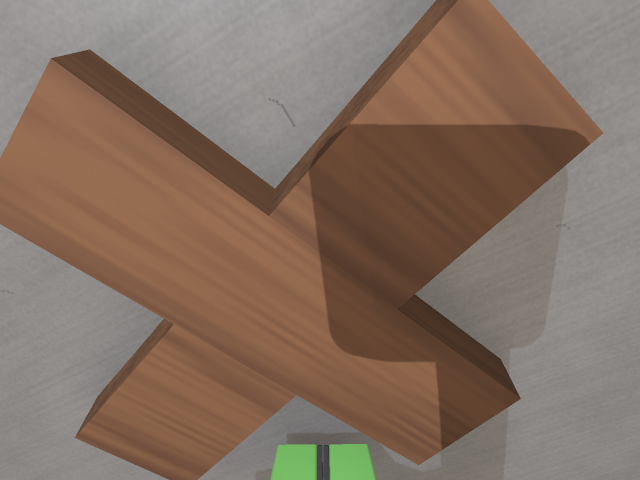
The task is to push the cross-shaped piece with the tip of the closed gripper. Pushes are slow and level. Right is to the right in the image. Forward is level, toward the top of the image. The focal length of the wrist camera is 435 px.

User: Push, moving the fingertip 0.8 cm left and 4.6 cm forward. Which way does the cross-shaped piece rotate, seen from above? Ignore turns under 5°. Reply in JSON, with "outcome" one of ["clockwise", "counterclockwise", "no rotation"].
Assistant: {"outcome": "no rotation"}
